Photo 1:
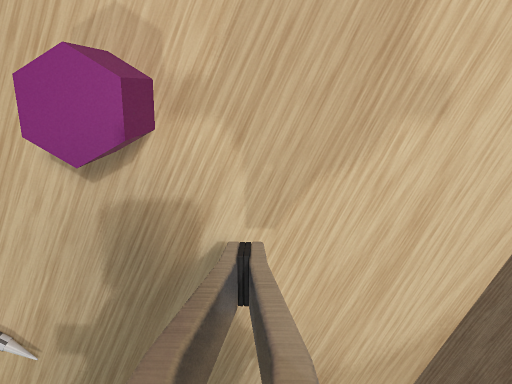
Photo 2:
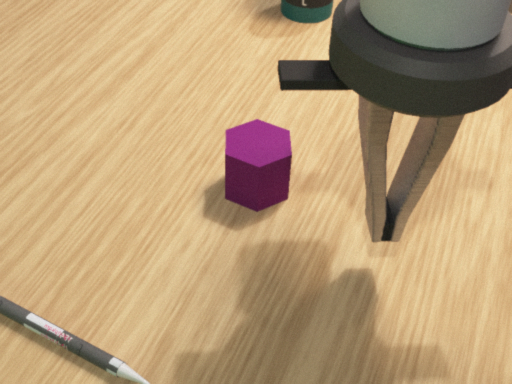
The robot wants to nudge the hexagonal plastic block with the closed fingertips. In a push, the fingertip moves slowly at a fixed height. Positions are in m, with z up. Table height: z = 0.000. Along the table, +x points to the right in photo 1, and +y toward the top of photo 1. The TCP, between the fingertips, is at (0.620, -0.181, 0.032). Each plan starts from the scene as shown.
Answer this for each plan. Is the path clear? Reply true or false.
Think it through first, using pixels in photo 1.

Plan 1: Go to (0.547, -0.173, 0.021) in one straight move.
Path of the gripper's tip: (245, 265) to (94, 237)
Height above the table: 0.032 m to 0.021 m
Nothing is in the way.
Answer: true

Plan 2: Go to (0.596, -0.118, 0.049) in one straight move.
Path of the gripper's tip: (245, 265) to (173, 125)
Height above the table: 0.032 m to 0.049 m
Nothing is in the way.
Answer: true

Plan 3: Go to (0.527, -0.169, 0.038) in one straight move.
Path of the gripper's tip: (245, 265) to (29, 243)
Height above the table: 0.032 m to 0.038 m
Nothing is in the way.
Answer: true
